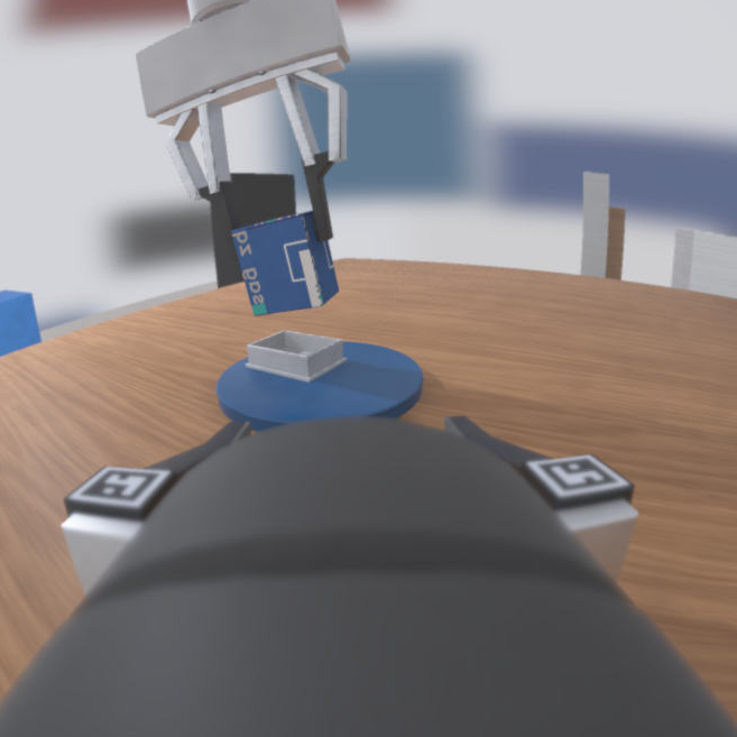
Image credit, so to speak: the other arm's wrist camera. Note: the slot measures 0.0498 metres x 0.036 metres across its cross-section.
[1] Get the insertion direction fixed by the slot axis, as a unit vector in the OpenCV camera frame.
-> [0.04, 0.94, 0.33]

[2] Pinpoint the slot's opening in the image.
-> [294, 342]

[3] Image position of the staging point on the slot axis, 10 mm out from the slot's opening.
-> [293, 328]

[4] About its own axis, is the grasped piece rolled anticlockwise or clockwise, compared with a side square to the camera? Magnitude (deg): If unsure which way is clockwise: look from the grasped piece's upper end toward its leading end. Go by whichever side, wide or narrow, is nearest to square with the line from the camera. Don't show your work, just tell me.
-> clockwise, 26°

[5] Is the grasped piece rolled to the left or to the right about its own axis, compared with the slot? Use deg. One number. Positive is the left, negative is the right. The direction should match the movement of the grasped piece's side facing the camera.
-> -16

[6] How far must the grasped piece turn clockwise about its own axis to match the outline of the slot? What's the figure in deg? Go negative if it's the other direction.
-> 16

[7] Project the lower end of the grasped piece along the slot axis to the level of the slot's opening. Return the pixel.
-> [300, 343]

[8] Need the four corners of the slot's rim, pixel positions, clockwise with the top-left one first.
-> [250, 344], [284, 331], [338, 339], [306, 355]

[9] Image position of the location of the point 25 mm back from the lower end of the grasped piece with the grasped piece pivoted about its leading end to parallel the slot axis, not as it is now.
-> [295, 266]

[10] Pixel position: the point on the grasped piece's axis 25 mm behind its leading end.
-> [288, 267]

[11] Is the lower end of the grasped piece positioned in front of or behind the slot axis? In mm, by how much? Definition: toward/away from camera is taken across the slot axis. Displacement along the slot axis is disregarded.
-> Hard to tell from this view: probably between 7.0 mm in front and 4.0 mm behind. I'd look again from closer, or from another side.

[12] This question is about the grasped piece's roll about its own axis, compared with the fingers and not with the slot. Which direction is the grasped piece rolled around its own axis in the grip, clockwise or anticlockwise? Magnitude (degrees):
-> clockwise, 6°

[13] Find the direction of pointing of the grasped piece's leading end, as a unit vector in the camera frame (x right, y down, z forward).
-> [0.21, 0.92, 0.34]

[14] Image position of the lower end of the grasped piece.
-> [297, 304]

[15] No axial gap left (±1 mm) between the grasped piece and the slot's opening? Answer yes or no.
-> no
